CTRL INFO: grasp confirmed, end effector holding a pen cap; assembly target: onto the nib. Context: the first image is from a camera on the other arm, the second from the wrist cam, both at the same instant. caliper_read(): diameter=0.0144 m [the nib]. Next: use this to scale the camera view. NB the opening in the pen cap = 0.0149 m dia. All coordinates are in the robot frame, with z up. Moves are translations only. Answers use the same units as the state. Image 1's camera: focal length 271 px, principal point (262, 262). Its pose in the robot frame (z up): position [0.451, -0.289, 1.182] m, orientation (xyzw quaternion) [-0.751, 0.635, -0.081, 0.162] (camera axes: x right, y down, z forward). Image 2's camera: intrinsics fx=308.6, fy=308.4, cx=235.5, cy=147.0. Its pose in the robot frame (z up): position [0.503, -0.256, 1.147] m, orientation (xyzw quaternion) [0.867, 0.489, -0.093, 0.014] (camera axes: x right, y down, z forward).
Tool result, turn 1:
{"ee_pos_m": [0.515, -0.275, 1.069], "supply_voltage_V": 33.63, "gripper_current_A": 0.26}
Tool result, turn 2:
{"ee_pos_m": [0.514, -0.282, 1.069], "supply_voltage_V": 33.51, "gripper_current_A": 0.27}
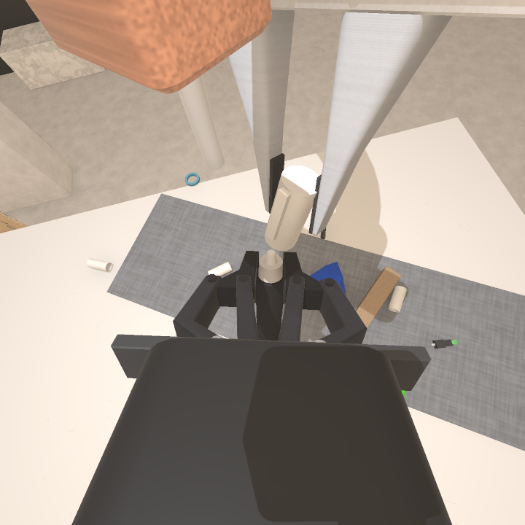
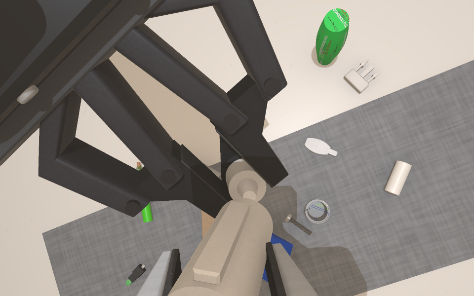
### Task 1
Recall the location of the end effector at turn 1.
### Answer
[0.515, -0.275, 1.069]
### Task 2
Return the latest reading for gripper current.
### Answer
0.27 A
